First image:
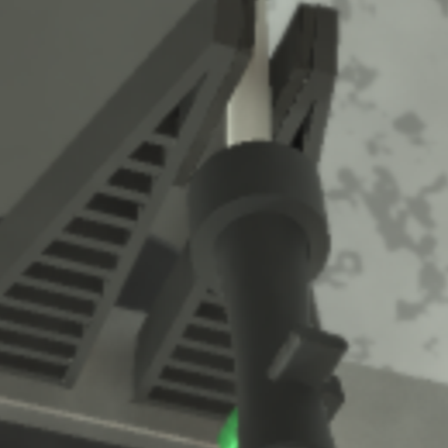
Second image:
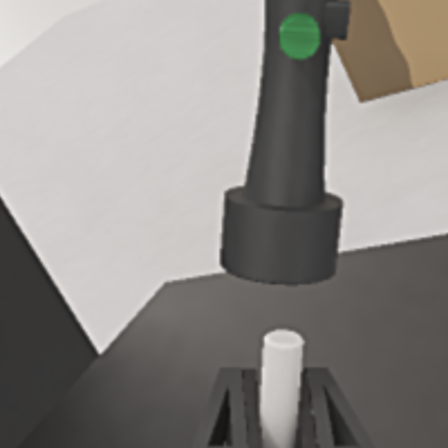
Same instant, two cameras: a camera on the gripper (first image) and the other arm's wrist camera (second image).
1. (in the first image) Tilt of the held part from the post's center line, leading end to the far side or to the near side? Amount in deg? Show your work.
If it were straight, the held part would be seen about 44° from end-on
It's seen about 39° from end-on
Its rear end leans 44 - 39 = 5° to the near side, so its leading end points to the far side
Final answer: far side, 5°
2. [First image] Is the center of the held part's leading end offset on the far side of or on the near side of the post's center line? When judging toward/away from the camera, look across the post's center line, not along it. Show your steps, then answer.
The first image: leading end at [254, 194], post at [250, 172]
The second image: leading end at [277, 268], post at [283, 337]
Let g be the gap along the axis, d the offset away from the first image's camera, and s the offset to the right in the first image
s ≈ 0.4 mm
In the first image it looks 2.5 mm out along the axis: 0.68 g + 0.73 d = 2.5
In the second image it looks 8.9 mm out along the axis: 0.91 g - 0.37 d + 0.19 s = 8.9
Solving: g = 8.0 mm, d = -4.1 mm
Final answer: near side
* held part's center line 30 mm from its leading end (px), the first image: [277, 384]
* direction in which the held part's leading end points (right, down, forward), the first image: [-0.05, -0.79, 0.61]
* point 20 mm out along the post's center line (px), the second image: [294, 188]
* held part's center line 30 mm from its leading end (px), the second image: [298, 27]
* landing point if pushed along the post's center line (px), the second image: [273, 324]
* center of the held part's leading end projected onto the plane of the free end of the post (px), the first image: [253, 144]
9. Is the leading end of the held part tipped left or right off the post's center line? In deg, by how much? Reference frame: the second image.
left, 1°
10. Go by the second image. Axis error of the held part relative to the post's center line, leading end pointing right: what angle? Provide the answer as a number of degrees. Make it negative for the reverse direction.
-1
